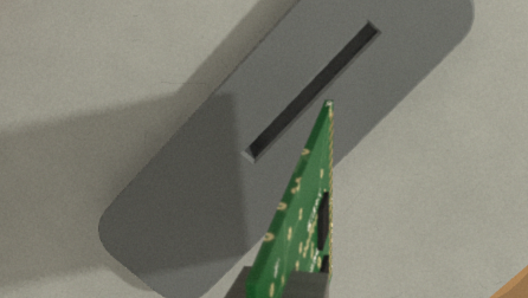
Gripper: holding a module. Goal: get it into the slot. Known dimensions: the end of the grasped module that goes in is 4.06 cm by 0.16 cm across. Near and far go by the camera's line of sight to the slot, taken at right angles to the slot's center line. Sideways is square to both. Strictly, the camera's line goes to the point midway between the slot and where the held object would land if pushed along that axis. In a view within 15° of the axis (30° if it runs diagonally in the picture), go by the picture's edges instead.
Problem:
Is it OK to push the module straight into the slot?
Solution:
Not yet. Tilt the module's rear end 3.0° toward the camera, pivoting on its leading end. Roll it 40.8° clockwise, as seen from its rear end. Move the module 11 mm left and 12 mm toward the camera. Then slide it straight in.
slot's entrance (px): x=308, y=94
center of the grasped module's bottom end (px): x=328, y=190
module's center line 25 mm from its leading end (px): x=303, y=267
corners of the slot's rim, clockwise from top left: x=367, y=23, x=377, y=32, x=253, y=160, x=243, y=152
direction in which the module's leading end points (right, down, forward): [0.11, -0.30, 0.95]
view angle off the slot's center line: 23.1°
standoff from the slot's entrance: 15 mm
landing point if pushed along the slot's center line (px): x=339, y=157
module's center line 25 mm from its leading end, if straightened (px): x=307, y=261
